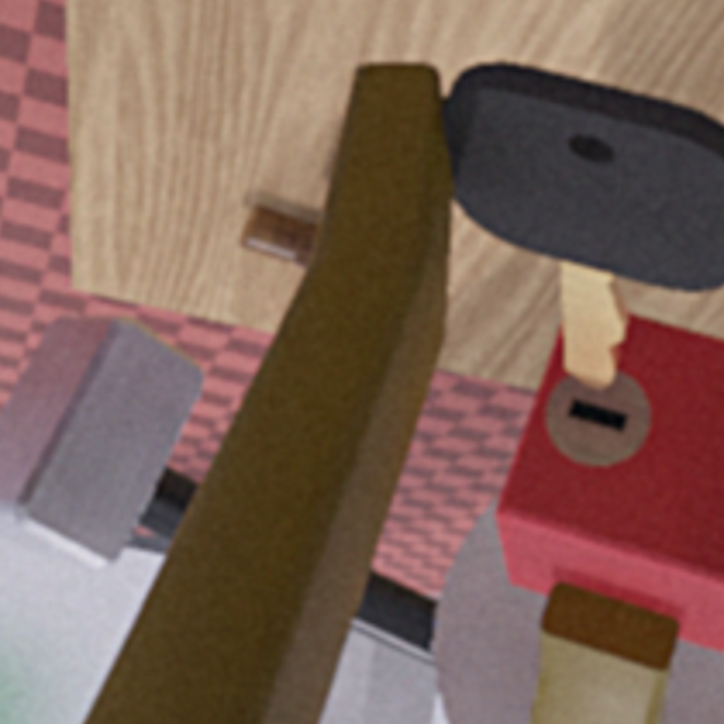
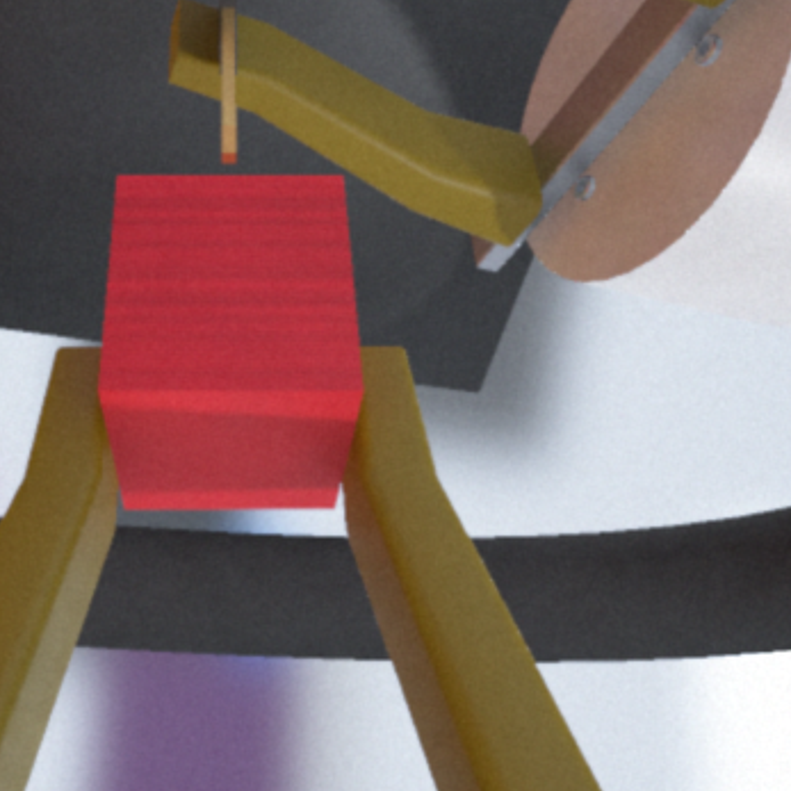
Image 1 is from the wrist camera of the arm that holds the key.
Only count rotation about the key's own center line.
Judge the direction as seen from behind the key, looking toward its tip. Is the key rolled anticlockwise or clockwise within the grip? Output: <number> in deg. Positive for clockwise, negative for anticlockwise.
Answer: 18
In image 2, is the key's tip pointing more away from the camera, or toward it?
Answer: Toward
